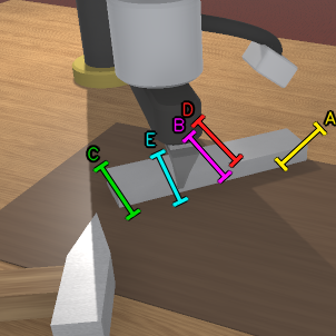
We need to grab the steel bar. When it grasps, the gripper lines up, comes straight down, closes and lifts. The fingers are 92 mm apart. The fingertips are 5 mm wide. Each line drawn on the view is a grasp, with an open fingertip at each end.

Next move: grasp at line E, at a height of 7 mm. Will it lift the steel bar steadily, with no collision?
No.
